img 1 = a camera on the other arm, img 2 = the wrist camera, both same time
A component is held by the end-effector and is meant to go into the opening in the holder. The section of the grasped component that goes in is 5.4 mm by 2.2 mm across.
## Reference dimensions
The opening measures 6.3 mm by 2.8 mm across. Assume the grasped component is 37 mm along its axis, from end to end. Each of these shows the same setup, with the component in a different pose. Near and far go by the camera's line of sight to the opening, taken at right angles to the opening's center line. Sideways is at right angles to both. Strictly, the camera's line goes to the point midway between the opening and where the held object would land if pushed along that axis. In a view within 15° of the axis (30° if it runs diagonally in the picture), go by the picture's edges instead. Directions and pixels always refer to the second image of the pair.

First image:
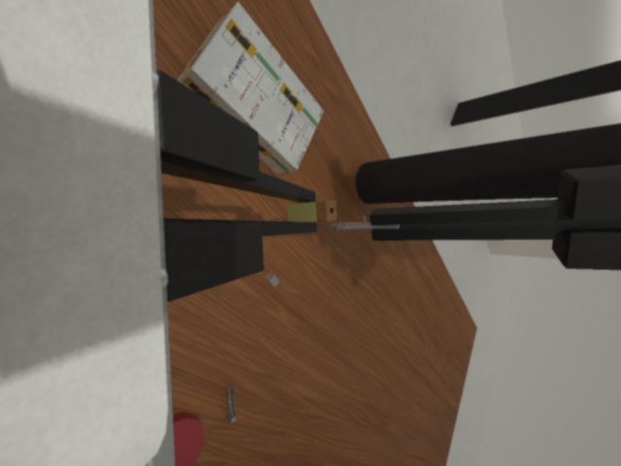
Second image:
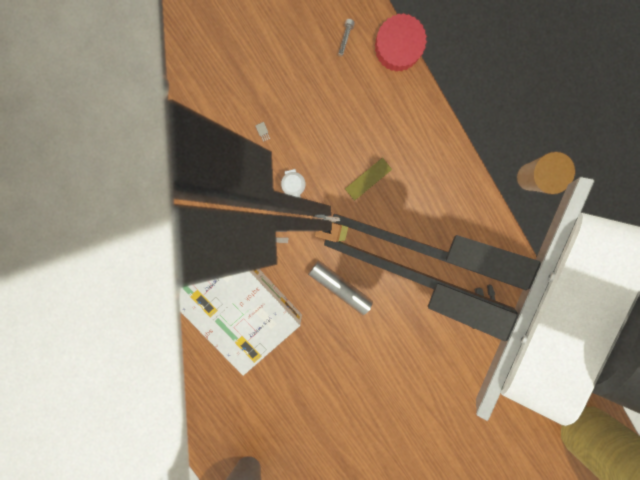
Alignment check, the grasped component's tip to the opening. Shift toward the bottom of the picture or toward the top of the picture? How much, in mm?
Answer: down, 8 mm
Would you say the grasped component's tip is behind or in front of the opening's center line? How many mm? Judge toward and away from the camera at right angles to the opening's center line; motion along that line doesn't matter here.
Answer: in front, 5 mm

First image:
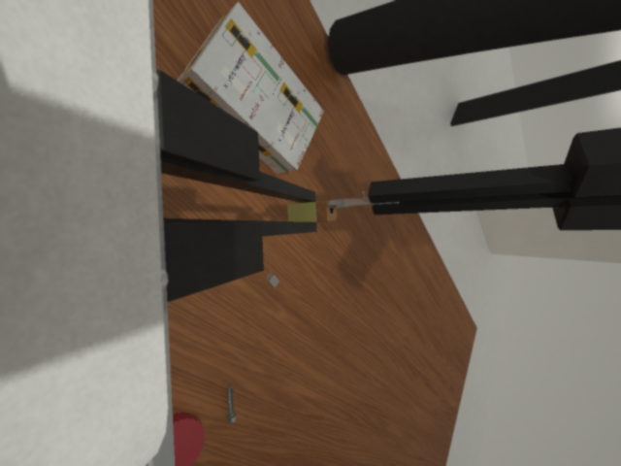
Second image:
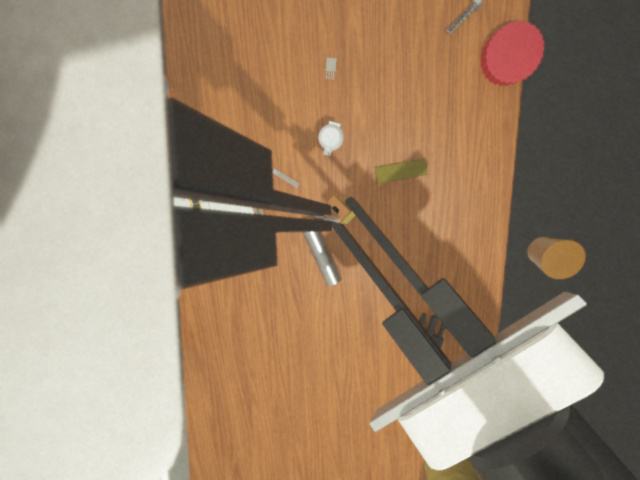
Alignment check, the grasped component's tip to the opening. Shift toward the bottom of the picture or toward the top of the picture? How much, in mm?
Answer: up, 6 mm
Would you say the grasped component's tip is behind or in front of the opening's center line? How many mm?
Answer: in front, 2 mm

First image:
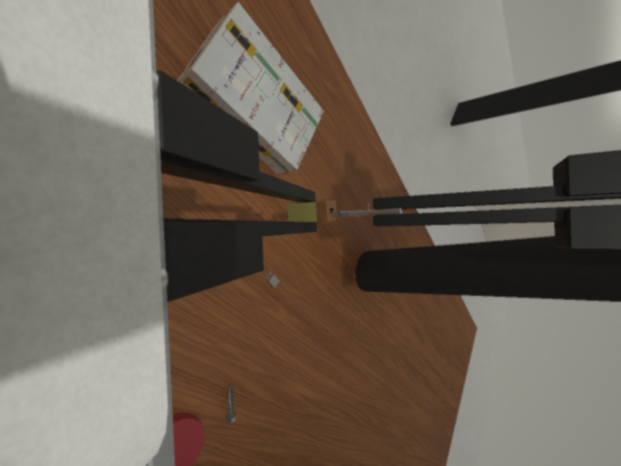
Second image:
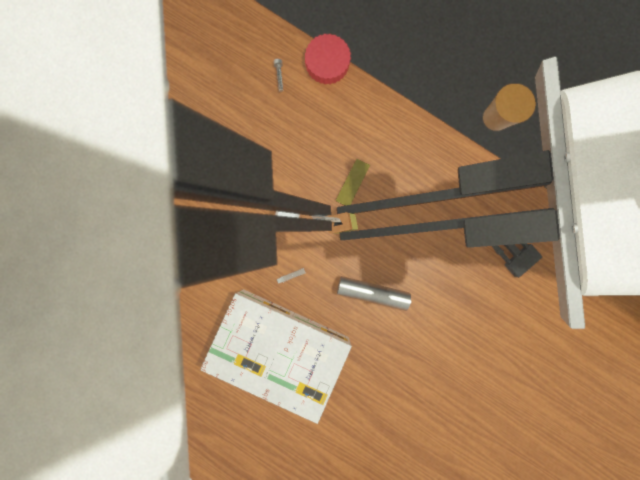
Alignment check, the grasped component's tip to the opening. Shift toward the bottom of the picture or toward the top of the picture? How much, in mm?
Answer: down, 2 mm
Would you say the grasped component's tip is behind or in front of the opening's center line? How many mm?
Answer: behind, 1 mm

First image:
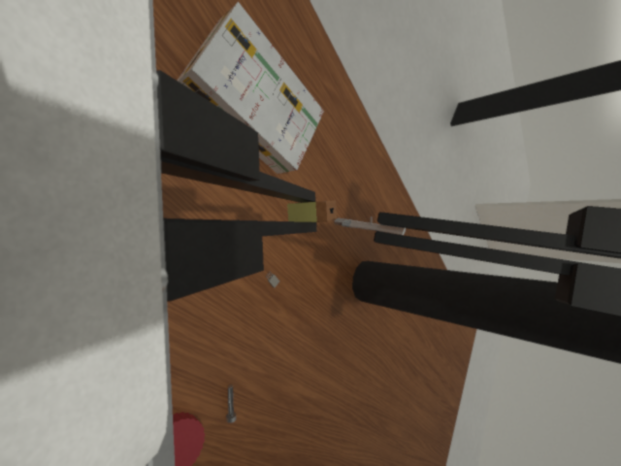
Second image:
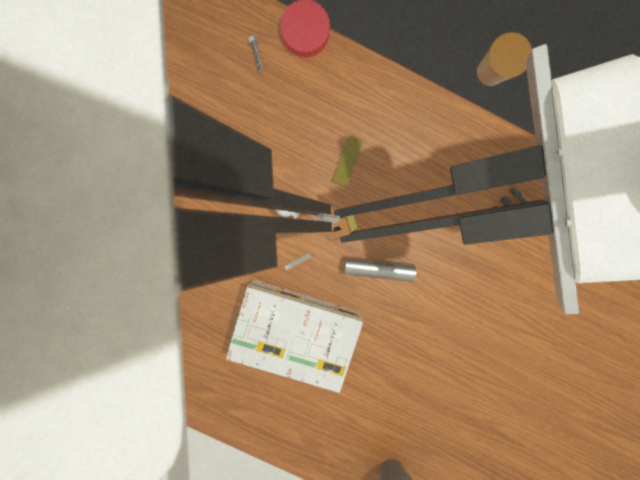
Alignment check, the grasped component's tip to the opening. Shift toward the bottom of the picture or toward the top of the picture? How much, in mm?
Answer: down, 5 mm
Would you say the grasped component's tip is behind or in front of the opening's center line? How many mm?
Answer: in front, 4 mm

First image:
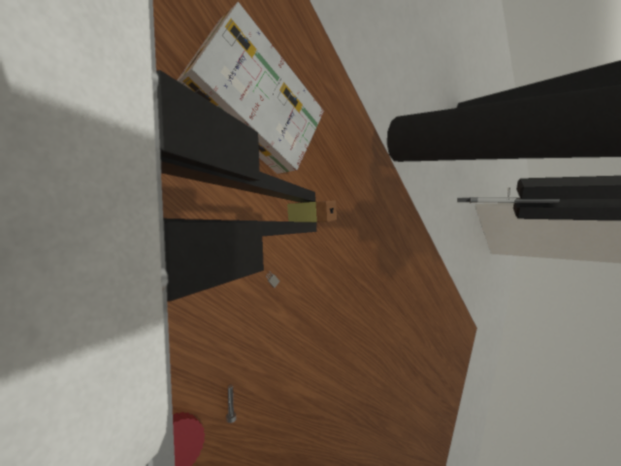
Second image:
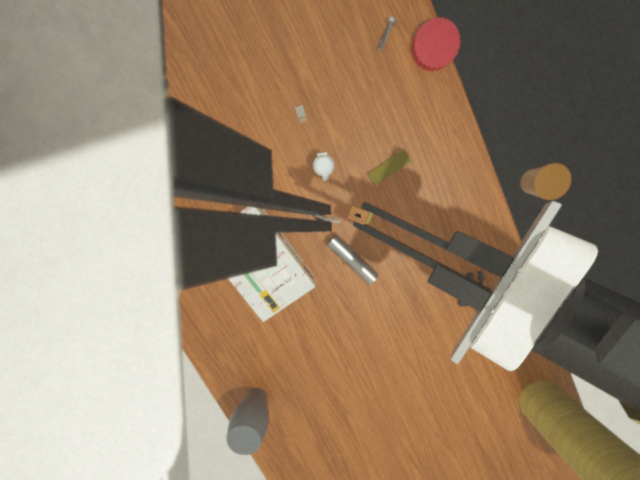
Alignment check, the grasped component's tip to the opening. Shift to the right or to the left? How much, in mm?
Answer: 0 mm
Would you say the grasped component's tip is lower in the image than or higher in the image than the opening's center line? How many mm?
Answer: lower, 2 mm
